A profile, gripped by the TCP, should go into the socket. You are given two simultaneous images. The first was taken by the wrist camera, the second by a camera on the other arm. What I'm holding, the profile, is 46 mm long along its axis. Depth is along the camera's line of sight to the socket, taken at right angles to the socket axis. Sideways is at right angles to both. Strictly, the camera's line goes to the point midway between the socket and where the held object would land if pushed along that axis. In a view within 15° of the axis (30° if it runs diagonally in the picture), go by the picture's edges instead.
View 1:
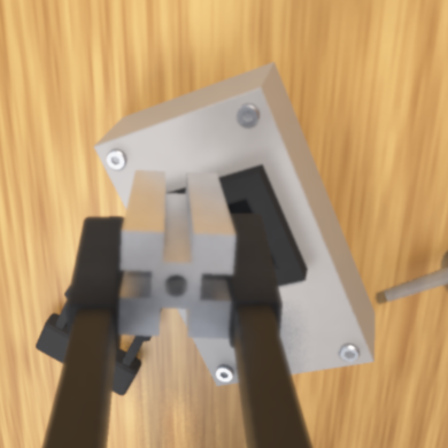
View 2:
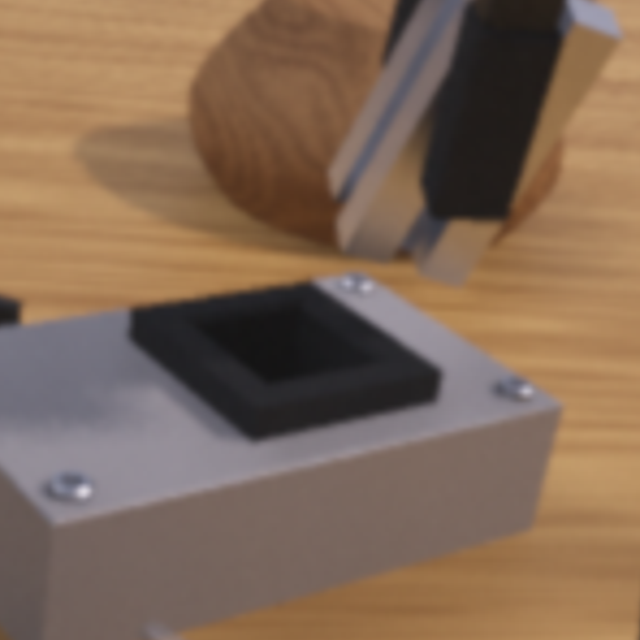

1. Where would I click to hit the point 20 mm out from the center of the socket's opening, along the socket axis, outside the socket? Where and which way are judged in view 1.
x=208, y=284

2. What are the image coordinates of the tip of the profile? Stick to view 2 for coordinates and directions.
x=393, y=228

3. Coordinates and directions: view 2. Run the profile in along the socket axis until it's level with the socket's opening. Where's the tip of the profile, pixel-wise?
x=377, y=315

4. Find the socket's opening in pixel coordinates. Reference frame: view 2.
x=286, y=338

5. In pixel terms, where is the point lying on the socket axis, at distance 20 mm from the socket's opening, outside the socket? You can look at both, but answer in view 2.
x=306, y=214

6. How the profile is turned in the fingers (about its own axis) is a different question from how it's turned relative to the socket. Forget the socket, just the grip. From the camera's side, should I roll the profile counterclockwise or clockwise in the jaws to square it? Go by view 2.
counterclockwise

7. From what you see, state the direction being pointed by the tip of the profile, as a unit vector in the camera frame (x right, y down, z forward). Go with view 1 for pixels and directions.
[-0.03, -0.23, 0.97]

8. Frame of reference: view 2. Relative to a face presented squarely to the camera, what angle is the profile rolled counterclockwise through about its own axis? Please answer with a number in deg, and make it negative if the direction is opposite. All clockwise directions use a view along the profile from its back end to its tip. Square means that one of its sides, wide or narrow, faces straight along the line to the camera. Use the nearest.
25

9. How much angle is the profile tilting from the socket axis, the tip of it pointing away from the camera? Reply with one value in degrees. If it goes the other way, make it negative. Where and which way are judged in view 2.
13

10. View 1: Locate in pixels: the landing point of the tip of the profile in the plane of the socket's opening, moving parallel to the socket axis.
x=189, y=184

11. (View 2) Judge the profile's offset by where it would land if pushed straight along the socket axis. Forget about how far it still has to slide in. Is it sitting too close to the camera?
No

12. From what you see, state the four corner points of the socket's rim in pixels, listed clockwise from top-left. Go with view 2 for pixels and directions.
x=190, y=318, x=301, y=301, x=383, y=358, x=269, y=380

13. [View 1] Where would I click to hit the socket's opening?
x=225, y=242

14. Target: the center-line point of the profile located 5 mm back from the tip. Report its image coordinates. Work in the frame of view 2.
x=408, y=204

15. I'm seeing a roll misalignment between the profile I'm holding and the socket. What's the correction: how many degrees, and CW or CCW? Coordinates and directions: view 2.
26° CCW

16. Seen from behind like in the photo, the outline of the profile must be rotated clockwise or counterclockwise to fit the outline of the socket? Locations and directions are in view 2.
counterclockwise

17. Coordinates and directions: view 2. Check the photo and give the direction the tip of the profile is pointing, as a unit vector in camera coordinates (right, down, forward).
[-0.40, 0.66, 0.64]

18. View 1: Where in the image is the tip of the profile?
x=174, y=210

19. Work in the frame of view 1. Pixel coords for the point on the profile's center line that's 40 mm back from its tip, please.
x=175, y=272

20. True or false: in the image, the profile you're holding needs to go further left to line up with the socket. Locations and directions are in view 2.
True

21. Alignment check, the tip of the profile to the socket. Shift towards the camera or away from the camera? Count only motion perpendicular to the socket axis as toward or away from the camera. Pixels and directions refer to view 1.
Away

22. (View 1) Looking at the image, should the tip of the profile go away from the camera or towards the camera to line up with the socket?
Away
